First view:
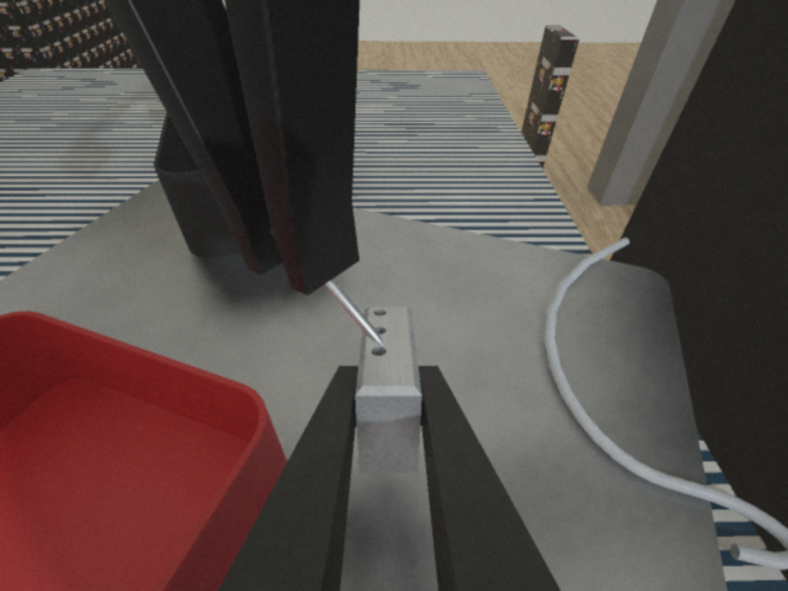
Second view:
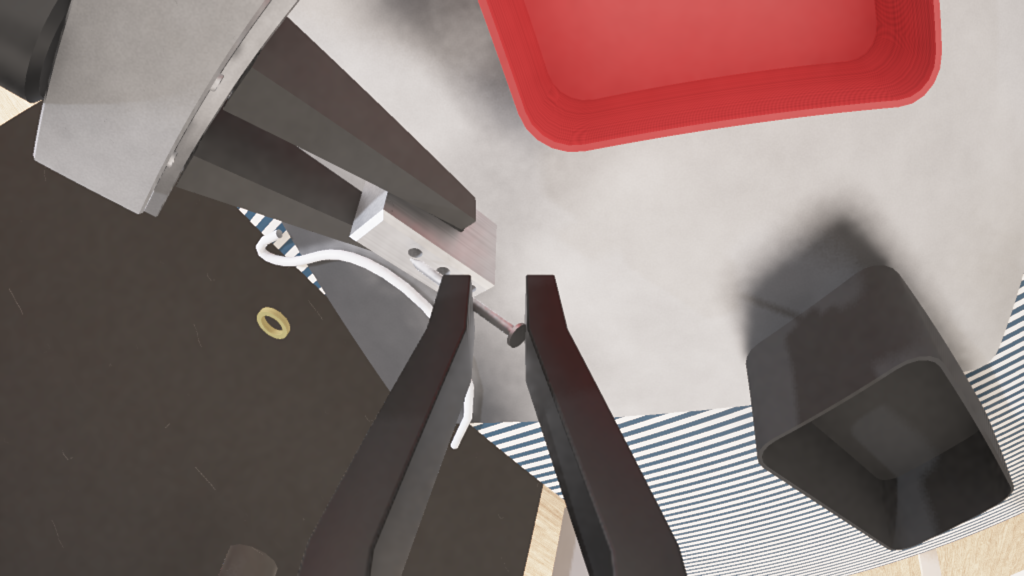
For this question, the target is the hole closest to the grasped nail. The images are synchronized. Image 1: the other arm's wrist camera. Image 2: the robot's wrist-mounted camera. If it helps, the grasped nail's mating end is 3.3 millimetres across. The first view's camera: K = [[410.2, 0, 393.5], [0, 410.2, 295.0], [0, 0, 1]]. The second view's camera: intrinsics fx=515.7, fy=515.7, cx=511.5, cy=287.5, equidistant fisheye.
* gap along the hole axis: 1.7 mm
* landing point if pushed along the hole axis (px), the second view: [411, 254]
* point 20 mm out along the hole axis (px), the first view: [378, 293]
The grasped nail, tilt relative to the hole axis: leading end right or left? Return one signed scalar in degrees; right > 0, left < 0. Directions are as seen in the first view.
40
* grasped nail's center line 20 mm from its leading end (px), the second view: [449, 287]
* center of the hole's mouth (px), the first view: [378, 351]
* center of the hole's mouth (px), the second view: [415, 253]
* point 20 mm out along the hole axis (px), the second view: [407, 304]
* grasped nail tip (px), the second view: [410, 258]
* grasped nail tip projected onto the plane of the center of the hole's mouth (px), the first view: [384, 351]
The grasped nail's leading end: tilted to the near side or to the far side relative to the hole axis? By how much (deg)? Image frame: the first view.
27° to the near side
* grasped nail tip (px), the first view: [384, 347]
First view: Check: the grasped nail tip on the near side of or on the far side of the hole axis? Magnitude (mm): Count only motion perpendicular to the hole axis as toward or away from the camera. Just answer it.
0.3 mm to the near side
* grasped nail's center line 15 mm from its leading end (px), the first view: [352, 309]
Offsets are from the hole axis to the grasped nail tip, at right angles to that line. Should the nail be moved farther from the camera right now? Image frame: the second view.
No
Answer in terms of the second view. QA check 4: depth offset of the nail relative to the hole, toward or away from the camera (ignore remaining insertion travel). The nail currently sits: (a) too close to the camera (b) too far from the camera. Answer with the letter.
b
